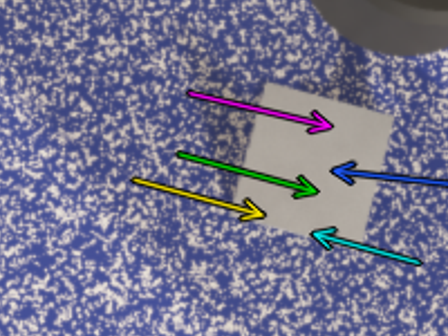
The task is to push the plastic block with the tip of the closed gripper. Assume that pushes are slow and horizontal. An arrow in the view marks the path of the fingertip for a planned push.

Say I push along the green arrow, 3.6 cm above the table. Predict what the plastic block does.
It slides, and turns counterclockwise by about 30° (seen from above).
